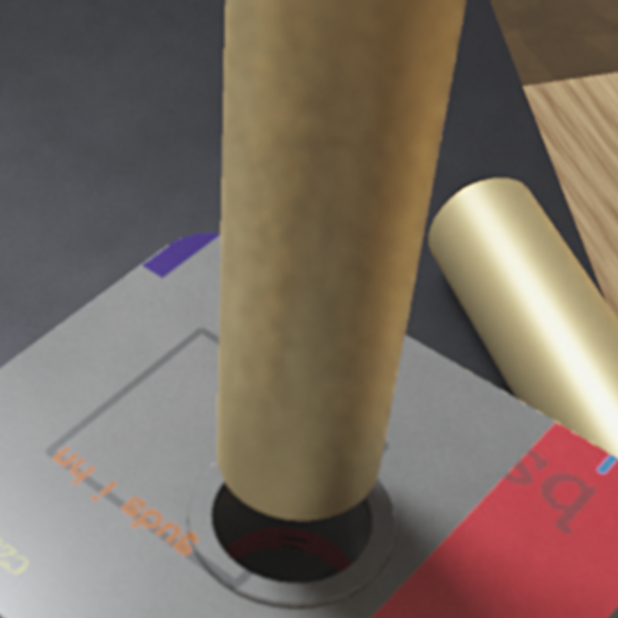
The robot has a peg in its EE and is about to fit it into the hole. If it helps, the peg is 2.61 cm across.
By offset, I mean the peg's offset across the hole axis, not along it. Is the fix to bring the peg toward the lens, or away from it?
Toward the lens, 3.7 mm.
